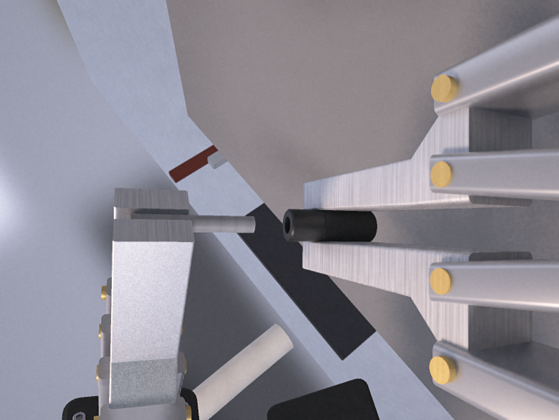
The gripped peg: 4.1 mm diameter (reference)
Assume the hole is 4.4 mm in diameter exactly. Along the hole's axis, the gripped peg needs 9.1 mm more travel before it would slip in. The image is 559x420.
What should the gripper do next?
It's lined up and straight, so guide it straight in.
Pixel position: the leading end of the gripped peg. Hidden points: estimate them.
(253, 224)
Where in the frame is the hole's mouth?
(287, 225)
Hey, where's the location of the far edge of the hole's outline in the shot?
(284, 225)
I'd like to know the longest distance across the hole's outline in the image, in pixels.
17 px
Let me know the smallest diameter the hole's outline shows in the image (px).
6 px
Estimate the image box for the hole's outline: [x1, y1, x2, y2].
[284, 216, 290, 233]
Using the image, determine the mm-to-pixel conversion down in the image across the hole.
3.9
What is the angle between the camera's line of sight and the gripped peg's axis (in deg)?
75°
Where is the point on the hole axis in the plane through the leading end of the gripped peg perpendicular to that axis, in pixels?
(253, 224)
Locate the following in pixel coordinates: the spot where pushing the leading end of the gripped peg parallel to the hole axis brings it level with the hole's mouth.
(287, 225)
